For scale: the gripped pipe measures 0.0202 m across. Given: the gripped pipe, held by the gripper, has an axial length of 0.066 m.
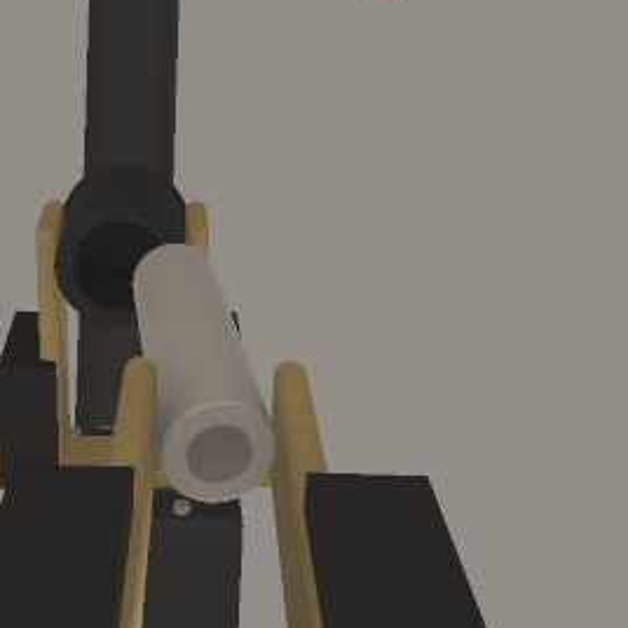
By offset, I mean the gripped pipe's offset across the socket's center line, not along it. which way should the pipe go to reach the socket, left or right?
left
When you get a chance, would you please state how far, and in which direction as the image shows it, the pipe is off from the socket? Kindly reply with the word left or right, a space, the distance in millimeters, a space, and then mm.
right 13.4 mm
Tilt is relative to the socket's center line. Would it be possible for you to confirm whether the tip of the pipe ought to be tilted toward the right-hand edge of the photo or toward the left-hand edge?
It ought to be tilted toward the right-hand edge.
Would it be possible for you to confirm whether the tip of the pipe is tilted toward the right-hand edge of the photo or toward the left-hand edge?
It is tilted toward the left-hand edge.
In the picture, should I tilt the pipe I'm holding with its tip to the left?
No
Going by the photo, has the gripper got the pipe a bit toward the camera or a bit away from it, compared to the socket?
A bit toward the camera, 1.7 mm.
